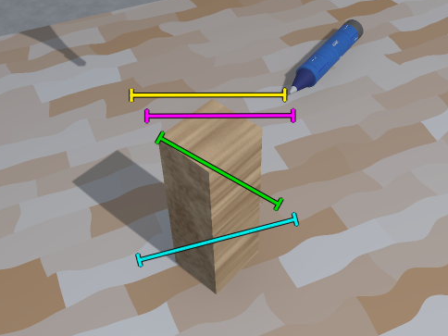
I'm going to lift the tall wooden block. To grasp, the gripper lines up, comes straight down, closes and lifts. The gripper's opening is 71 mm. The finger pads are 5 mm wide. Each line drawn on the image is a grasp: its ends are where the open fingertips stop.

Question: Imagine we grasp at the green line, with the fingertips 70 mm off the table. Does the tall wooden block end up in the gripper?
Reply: Yes.
